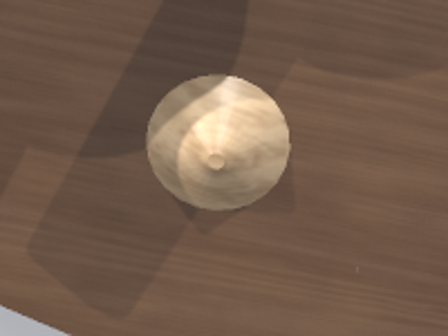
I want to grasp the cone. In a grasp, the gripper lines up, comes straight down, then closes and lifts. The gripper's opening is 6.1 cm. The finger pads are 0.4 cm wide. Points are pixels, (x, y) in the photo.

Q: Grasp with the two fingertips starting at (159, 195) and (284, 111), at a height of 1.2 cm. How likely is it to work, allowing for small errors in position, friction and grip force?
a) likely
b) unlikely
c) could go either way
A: b
